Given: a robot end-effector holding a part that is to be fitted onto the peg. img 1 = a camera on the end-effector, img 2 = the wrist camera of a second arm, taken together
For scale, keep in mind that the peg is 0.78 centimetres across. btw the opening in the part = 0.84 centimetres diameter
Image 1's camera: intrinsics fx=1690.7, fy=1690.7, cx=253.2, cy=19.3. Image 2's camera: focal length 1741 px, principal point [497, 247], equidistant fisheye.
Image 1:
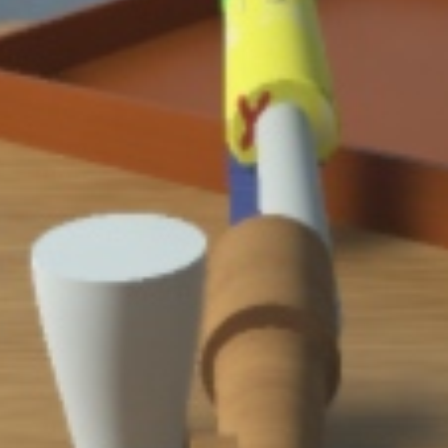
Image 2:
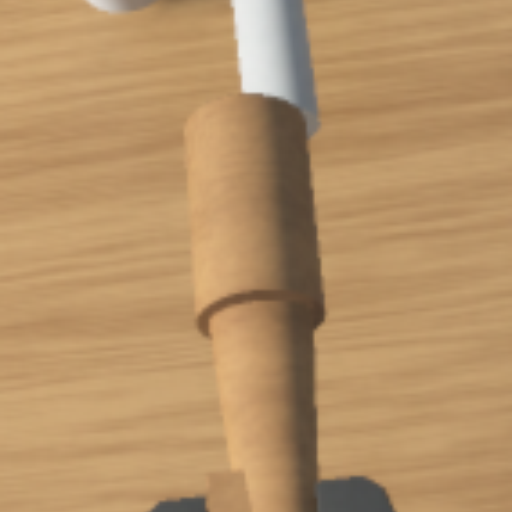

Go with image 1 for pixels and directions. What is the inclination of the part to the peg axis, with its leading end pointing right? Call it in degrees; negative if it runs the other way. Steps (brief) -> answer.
Leading end at [271, 270]
30 mm back along its center line: [270, 413]
If it were straight, that would be at [281, 416]
The difference has a component of 10.6 px left
At about 12.12 px/mm, that's 10.6 / 12.12 = 0.9 mm
Its back end leans asin(0.9 / 30) = 2° that way, so its leading end points right
=> 2
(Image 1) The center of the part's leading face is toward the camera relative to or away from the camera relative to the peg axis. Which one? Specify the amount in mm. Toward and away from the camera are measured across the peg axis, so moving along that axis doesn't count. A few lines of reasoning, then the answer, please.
Image 1: leading end at [271, 270], peg at [305, 321]
Image 2: leading end at [245, 125], peg at [283, 127]
Let g be the gap along the axis, d the offset away from image 1's camera, and s the offset to the right in image 1
s ≈ -2.9 mm
In image 1 it looks -5.3 mm out along the axis: 0.43 g + 0.9 d + 0.02 s = -5.3
In image 2 it looks -0.7 mm out along the axis: 0.85 g + 0.52 d - 0.06 s = -0.7
Solving: g = 3.6 mm, d = -7.5 mm
=> toward, 7.5 mm
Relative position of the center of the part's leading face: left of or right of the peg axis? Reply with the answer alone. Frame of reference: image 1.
left
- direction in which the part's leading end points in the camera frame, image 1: [0.01, -0.25, 0.97]
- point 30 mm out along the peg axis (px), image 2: [318, 387]
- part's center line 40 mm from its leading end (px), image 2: [277, 498]
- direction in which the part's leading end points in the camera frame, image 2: [-0.14, -0.88, 0.46]
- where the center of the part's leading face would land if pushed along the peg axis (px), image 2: [241, 96]
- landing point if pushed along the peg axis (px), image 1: [270, 257]
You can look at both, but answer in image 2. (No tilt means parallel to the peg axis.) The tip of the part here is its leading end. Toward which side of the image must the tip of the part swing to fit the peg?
Left
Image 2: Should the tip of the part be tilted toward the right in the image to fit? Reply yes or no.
no
